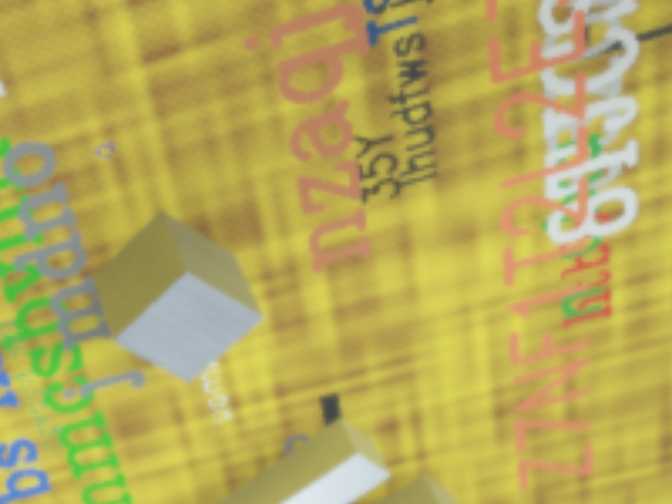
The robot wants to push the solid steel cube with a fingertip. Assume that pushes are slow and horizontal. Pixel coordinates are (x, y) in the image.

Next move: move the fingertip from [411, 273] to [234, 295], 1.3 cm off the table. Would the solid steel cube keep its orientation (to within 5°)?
Yes
